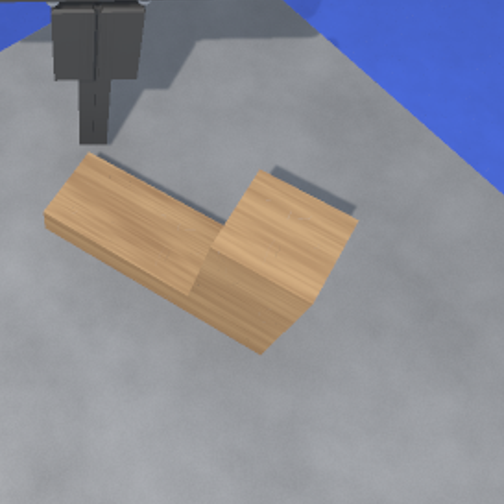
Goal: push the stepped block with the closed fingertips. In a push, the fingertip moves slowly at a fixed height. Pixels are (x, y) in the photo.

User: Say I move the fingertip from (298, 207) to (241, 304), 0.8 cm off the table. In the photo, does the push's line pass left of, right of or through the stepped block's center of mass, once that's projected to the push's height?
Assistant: Right of it

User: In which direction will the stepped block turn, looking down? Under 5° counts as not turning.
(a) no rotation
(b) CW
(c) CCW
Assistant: b
